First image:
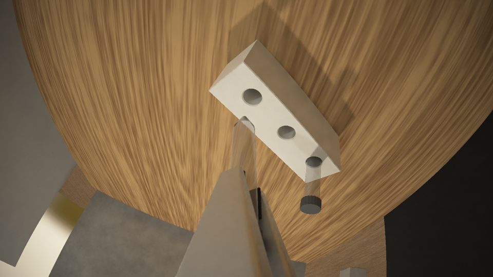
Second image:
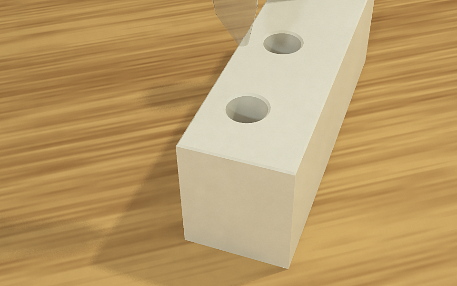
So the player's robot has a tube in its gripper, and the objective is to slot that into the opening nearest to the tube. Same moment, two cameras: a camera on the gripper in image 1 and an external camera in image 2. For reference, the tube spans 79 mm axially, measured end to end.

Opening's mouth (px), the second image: [246, 107]
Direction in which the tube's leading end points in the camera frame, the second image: [0.18, 0.83, 0.52]

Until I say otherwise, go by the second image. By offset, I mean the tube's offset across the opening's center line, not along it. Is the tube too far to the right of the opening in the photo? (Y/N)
N
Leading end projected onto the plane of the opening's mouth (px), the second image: [243, 107]
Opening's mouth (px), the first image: [252, 97]

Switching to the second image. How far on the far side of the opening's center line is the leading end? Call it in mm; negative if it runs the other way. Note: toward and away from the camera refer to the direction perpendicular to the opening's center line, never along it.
0.0
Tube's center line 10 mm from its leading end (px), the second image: [236, 11]
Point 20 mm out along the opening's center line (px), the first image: [244, 115]

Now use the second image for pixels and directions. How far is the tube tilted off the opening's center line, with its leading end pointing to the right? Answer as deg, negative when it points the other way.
9.7

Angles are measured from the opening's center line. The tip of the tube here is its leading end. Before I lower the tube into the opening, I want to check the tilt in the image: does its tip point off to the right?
Yes

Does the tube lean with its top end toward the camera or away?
away

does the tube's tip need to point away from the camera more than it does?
yes
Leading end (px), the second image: [243, 44]
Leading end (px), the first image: [244, 117]
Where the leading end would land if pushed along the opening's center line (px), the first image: [252, 96]
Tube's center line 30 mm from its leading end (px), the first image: [243, 153]
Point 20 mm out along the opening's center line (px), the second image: [246, 54]

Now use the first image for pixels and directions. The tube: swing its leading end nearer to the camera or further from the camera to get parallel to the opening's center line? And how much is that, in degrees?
Nearer, 8.1 degrees

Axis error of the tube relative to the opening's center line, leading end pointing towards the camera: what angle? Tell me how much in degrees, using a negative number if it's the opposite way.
-8.1
